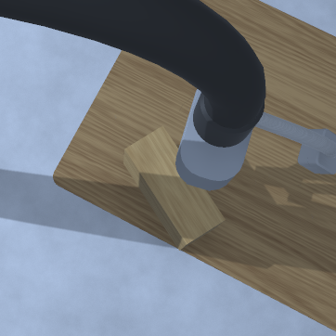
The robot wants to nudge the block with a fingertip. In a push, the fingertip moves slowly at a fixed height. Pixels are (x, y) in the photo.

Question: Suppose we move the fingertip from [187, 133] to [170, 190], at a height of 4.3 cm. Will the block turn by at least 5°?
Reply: Yes.
